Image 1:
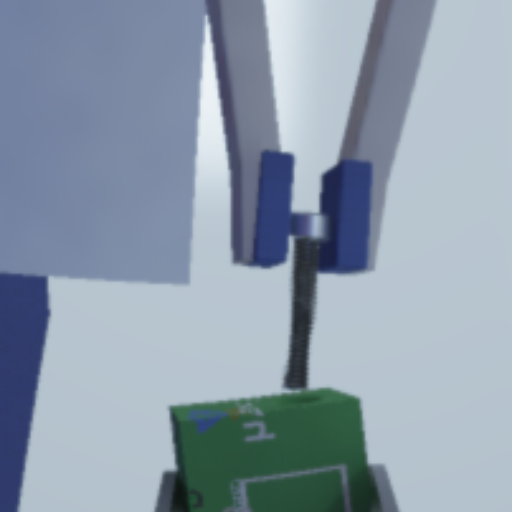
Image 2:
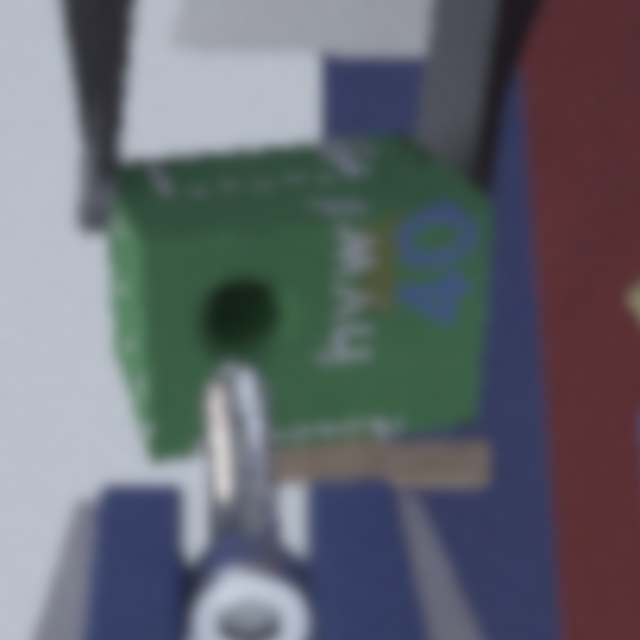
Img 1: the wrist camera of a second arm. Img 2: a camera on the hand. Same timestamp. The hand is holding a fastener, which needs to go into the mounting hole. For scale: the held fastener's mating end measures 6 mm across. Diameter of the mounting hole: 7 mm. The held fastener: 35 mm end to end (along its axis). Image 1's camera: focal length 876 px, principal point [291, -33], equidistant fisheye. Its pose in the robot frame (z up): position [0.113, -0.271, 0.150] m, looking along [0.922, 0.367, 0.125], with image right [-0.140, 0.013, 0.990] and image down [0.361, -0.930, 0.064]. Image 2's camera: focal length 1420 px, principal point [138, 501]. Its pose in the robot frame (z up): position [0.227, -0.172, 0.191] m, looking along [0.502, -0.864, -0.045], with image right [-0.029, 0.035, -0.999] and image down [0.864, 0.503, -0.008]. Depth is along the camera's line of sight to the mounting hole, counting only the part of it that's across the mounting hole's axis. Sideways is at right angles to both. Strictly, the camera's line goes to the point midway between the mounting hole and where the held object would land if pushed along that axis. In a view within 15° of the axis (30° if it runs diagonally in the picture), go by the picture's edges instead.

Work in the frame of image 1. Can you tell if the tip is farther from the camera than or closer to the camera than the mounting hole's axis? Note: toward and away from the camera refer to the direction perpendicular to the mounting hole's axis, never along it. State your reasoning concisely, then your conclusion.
Image 1: tip at [296, 389], mounting hole at [297, 400]
Image 2: tip at [236, 392], mounting hole at [247, 321]
Let g be the gap along the axis, d the offset away from image 1's camera, and s the offset to the right in image 1
s ≈ 0.0 mm
In image 1 it looks 2.2 mm out along the axis: 0.99 g + 0.14 d = 2.2
In image 2 it looks 5.2 mm out along the axis: 0.45 g + 0.7 d - 0.56 s = 5.2
Solving: g = 1.3 mm, d = 6.6 mm
So: Farther
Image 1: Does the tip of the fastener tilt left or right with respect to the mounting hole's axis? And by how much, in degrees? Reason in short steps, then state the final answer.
Tip at [296, 389]
30 mm back along its center line: [306, 239]
If it were straight, that would be at [279, 239]
The difference has a component of 27.7 px right
At about 5.11 px/mm, that's 27.7 / 5.11 = 5.4 mm
Its back end leans asin(5.4 / 30) = 10° that way, so its tip points left
So: Left, 10°
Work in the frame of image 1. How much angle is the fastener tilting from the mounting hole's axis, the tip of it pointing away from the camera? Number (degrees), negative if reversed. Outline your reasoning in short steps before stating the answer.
If it were straight, the fastener would be seen about 83° from end-on
It's seen about 87° from end-on
Its back end leans 87 - 83 = 4° farther from the camera, so its tip points closer to the camera
So: -4
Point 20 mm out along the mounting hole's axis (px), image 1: [285, 296]
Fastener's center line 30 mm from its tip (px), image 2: [247, 583]
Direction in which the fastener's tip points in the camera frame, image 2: [0.03, -0.54, 0.84]
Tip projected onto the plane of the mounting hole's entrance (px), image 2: [233, 386]
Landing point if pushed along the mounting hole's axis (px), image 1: [297, 396]
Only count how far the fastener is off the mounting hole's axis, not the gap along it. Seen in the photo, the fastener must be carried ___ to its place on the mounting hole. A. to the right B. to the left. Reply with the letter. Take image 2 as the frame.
A
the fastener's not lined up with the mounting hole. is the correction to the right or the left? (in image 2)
to the right
